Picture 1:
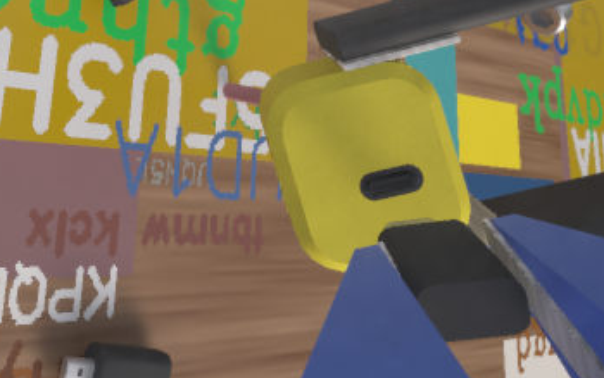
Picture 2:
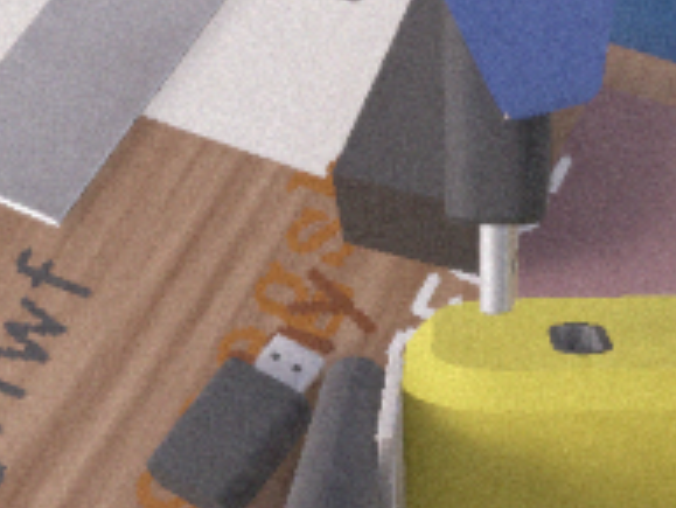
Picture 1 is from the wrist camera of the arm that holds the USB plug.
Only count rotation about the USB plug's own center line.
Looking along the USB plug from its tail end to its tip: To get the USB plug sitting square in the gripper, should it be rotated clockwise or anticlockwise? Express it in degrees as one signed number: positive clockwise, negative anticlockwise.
-6
